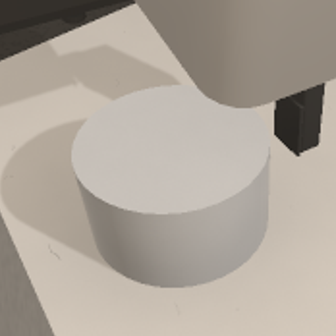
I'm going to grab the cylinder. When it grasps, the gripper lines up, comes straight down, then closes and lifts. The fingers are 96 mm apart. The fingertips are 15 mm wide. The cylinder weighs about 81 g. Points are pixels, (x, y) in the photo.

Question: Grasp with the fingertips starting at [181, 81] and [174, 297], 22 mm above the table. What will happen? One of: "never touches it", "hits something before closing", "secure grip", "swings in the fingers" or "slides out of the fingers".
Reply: secure grip
